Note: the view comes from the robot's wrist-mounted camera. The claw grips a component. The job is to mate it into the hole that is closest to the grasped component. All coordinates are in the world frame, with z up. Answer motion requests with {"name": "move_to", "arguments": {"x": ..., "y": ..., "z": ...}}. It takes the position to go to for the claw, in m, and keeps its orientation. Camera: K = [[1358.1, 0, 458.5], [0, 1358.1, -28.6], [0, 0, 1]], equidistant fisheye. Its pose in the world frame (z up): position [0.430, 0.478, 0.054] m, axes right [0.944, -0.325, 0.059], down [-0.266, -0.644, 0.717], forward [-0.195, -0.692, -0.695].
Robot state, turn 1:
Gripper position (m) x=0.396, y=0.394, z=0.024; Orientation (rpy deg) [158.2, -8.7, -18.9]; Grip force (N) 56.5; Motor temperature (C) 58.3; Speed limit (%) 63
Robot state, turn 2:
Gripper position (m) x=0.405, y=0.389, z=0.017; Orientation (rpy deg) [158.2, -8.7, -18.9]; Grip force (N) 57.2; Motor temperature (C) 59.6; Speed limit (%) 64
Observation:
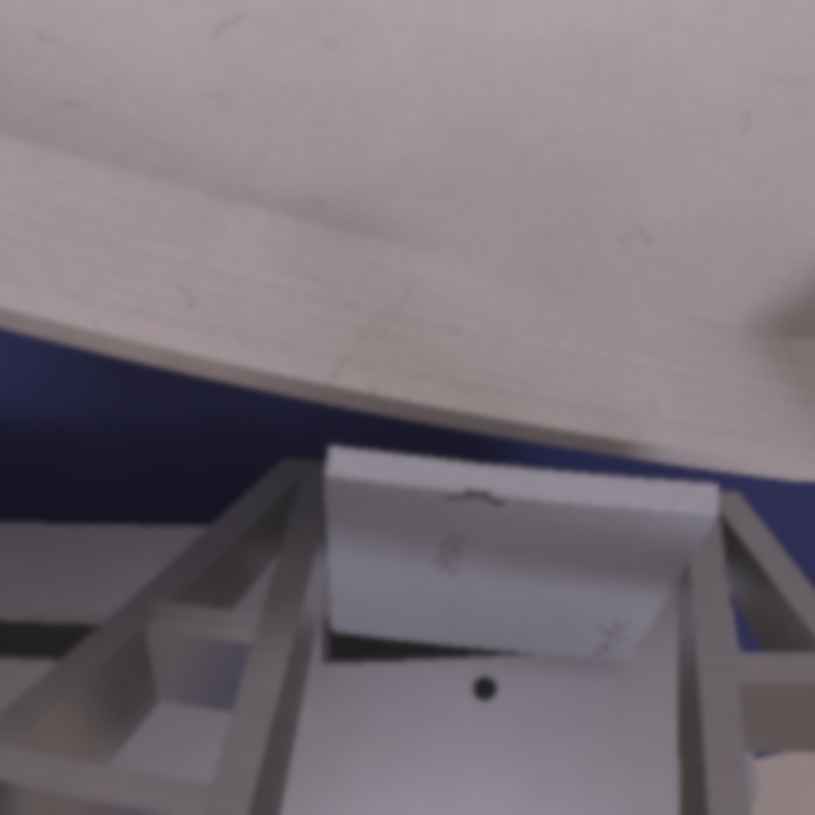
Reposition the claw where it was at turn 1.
{"name": "move_to", "arguments": {"x": 0.396, "y": 0.394, "z": 0.024}}

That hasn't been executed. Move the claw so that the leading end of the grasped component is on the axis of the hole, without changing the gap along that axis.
{"name": "move_to", "arguments": {"x": 0.405, "y": 0.389, "z": 0.016}}
